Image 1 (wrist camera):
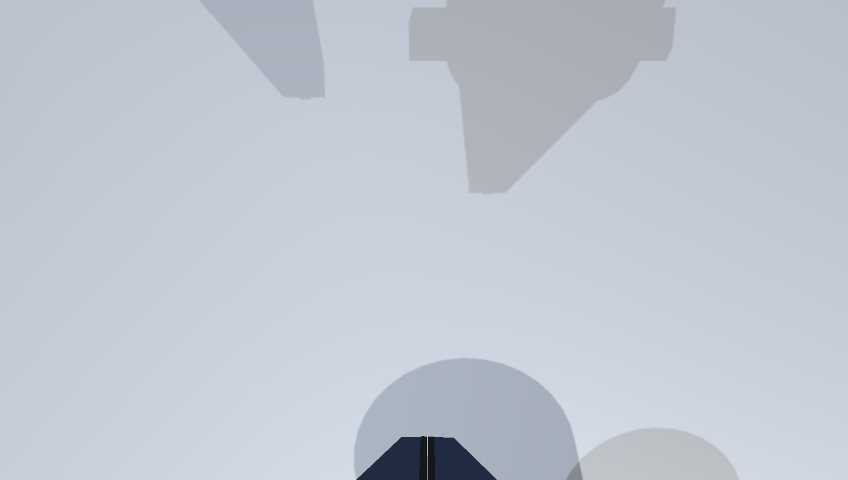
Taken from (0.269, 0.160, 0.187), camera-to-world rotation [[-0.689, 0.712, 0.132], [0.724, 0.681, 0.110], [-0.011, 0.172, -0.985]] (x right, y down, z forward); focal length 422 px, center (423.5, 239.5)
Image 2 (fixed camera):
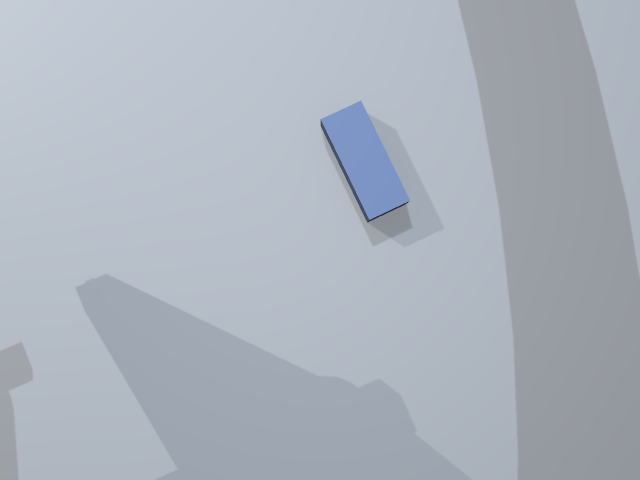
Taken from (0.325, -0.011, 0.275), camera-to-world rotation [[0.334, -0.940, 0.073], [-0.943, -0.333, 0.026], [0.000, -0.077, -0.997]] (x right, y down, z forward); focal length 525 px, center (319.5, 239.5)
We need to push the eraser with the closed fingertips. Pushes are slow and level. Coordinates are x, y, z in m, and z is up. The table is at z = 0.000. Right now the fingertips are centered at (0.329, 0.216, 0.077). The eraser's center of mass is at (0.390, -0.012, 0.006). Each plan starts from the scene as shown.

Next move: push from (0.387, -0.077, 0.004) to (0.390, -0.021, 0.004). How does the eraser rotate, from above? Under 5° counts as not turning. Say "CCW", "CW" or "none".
CW

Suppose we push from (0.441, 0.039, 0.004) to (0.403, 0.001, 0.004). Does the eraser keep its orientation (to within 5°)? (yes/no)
yes

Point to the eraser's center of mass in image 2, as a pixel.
(364, 162)
